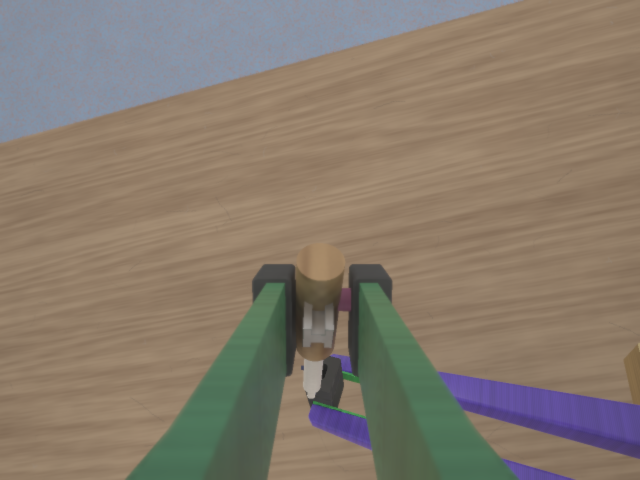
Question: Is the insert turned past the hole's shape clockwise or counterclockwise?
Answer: counterclockwise
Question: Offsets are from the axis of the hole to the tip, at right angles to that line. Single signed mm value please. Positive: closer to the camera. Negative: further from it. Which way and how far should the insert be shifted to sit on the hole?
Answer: -9.8
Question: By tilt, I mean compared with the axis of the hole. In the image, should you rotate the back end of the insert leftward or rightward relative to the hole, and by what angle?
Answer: Leftward, 10°
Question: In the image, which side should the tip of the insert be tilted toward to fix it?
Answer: Right
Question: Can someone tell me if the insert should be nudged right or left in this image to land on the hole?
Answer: It should be nudged right.
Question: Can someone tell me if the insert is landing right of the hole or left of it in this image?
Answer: It's landing left of it.
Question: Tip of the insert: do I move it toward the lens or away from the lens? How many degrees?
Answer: Away from the lens, 3°
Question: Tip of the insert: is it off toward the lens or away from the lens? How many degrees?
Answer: Toward the lens, 3°
